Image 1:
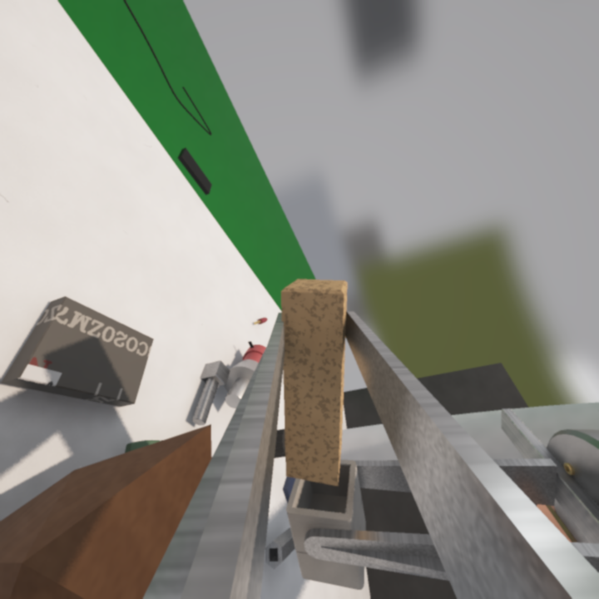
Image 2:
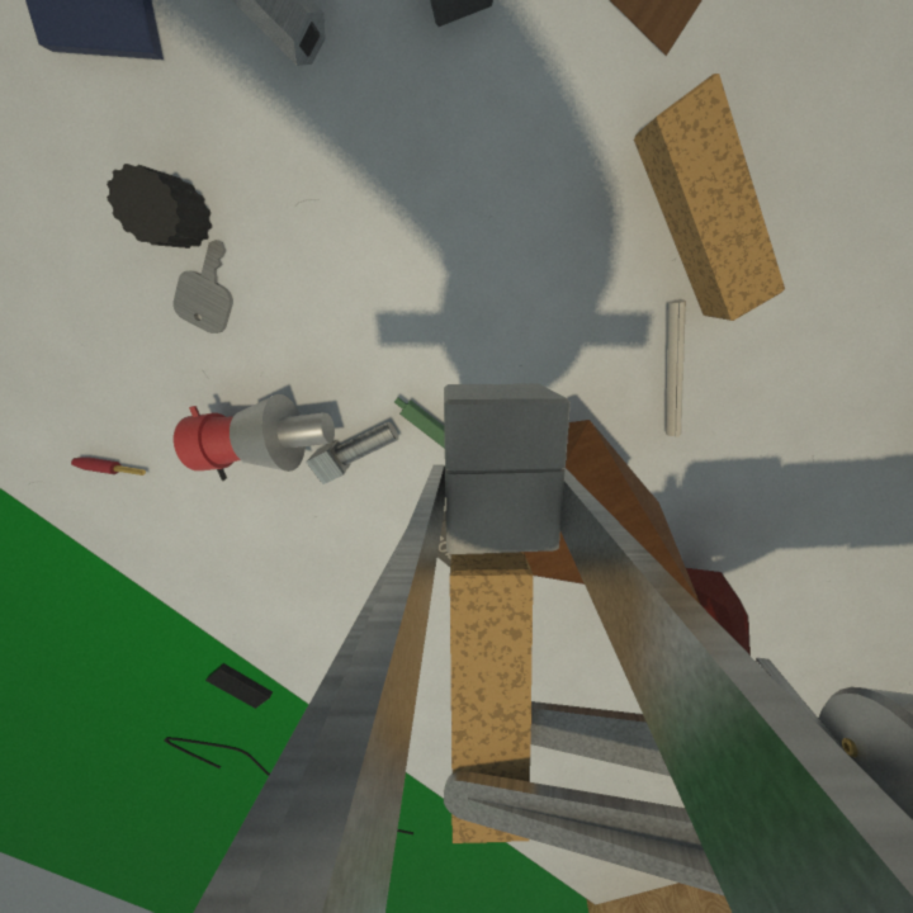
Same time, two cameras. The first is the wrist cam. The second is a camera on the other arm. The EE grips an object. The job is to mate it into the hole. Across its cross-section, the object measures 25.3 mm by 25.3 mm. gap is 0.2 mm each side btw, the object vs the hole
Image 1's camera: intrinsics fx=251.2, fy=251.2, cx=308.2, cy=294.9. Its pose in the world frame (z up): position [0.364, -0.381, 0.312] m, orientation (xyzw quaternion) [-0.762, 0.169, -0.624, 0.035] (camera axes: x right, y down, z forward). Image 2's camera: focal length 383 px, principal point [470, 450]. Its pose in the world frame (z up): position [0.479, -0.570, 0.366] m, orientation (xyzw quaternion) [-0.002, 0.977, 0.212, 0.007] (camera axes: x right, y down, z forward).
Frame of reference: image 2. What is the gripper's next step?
Tilt the object's rear end 10° further from the camera, pivoting on its tip. Roll it 3° clockwise, as seen from its rear end. Move the object 2.3 mm to the right and 2.1 mm nearer to the camera. Then slide it straight in.

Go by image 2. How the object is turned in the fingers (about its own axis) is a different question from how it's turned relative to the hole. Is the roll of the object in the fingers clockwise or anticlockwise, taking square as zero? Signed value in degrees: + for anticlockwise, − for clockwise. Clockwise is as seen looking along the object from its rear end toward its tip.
-14
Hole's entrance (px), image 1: [323, 484]
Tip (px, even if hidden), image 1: [315, 460]
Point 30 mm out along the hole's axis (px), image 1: [313, 435]
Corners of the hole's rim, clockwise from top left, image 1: [306, 461], [350, 464], [345, 512], [293, 506]
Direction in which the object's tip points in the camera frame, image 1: [0.00, 0.97, 0.23]
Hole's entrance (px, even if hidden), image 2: [496, 524]
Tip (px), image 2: [488, 555]
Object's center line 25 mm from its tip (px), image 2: [488, 625]
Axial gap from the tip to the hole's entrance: 12.5 mm
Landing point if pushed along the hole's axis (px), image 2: [489, 521]
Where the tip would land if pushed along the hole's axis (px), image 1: [319, 480]

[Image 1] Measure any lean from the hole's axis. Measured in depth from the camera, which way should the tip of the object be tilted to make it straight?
Toward the camera
